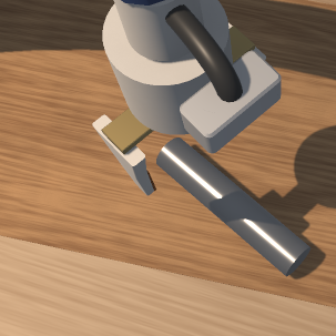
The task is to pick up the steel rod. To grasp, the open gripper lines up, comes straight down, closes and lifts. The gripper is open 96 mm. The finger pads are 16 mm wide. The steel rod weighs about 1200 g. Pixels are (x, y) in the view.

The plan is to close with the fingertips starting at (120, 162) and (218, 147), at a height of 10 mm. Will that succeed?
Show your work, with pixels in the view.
Way in: clear.
The fingers overlap it by 25 mm from their tips.
They meet a corner or a slope.
That's too steep for friction to hold.
Answer: No
